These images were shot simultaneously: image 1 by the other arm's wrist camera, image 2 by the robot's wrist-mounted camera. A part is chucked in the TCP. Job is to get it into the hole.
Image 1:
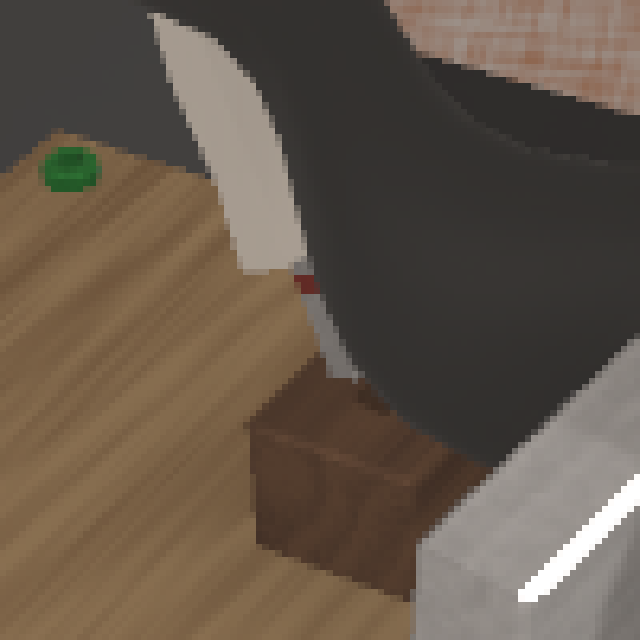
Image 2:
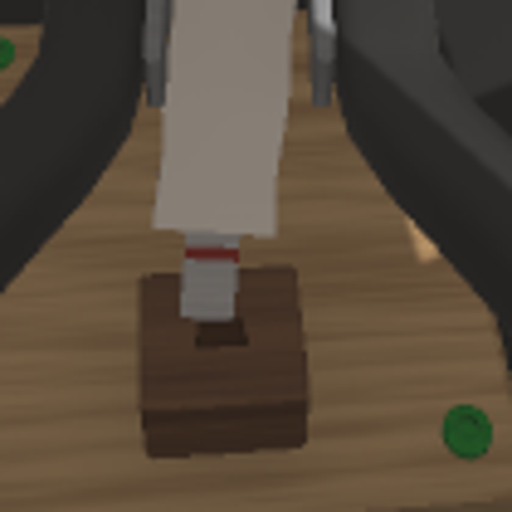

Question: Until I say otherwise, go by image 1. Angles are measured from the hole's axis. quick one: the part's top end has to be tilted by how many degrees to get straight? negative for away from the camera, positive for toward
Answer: +20°

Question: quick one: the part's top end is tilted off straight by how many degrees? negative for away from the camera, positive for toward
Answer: -20°

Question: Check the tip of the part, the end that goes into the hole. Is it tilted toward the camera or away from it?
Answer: Toward the camera

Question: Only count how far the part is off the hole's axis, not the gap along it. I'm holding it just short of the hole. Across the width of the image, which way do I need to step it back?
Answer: To the right.

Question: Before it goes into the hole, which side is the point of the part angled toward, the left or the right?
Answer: It's angled toward the right.

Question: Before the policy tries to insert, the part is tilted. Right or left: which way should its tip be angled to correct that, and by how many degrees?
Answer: Left, 17 degrees
